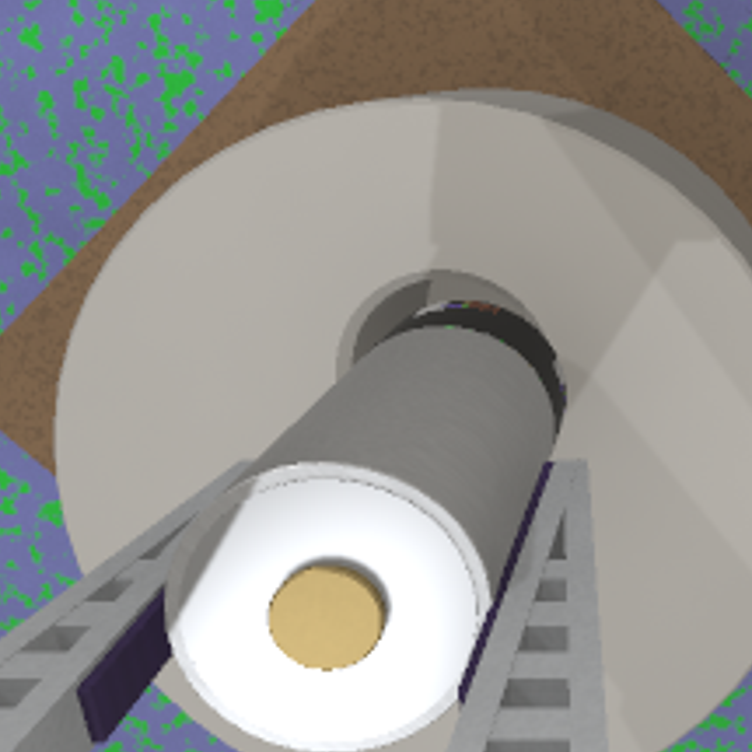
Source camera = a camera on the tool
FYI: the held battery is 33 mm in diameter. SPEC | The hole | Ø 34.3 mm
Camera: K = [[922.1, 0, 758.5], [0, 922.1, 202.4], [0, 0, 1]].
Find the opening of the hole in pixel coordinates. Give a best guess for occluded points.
(445, 375)

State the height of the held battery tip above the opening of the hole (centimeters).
0.7 cm

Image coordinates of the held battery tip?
(467, 394)

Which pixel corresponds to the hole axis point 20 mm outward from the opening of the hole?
(404, 420)

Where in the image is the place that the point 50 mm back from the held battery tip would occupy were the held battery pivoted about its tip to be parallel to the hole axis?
(339, 554)

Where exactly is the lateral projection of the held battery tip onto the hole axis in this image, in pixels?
(432, 390)

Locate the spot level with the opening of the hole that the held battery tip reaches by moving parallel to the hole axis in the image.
(479, 379)

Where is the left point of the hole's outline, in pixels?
(347, 376)

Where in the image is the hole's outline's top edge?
(440, 281)

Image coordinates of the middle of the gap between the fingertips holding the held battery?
(417, 481)

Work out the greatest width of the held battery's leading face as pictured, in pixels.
200 px

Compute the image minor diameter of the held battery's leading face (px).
185 px

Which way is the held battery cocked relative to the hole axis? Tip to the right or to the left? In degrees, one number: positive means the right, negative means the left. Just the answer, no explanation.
-3.4

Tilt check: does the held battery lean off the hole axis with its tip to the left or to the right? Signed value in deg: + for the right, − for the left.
-3.4

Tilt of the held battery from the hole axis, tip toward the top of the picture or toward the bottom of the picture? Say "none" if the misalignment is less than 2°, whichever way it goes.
none
